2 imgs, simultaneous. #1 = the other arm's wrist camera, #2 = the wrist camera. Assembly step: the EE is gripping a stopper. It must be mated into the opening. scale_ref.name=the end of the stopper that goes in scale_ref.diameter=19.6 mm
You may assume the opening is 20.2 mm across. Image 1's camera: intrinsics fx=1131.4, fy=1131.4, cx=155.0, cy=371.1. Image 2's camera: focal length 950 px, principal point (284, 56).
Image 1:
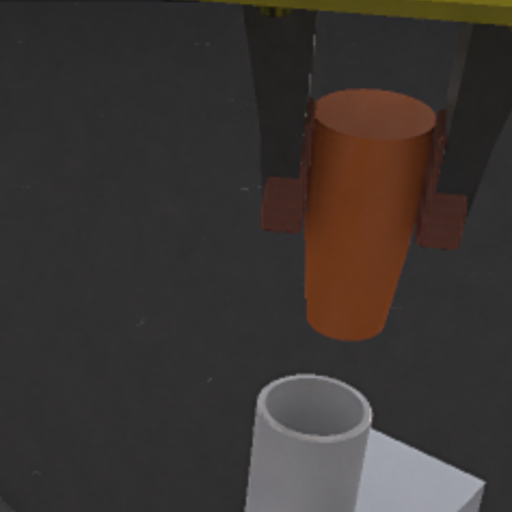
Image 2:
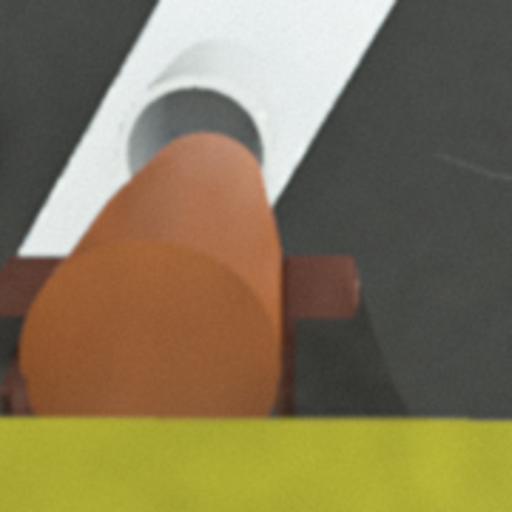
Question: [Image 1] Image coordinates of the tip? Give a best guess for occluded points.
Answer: (345, 318)

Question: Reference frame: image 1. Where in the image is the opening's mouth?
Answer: (314, 405)

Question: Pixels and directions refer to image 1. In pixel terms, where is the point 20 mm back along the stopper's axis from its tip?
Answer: (358, 227)

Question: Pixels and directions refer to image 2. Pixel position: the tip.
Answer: (205, 191)

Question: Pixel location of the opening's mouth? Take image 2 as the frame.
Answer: (195, 154)

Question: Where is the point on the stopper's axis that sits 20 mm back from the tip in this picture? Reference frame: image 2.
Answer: (185, 255)

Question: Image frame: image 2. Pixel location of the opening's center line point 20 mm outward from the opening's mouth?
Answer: (178, 192)

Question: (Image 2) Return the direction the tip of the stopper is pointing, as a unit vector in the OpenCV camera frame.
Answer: [0.02, -0.19, 0.98]

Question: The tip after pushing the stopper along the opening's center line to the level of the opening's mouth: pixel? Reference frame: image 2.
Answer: (218, 151)

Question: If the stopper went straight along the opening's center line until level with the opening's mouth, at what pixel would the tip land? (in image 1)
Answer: (331, 406)

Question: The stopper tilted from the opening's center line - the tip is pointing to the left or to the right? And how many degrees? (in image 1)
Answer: 0.6 deg right

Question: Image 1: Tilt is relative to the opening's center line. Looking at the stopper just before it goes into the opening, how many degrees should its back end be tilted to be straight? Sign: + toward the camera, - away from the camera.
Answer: -3.0°

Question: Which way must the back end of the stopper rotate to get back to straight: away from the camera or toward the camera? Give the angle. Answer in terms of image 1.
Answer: Away from the camera, 3.0°

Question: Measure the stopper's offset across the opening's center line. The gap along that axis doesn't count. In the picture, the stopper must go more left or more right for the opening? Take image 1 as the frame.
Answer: More left
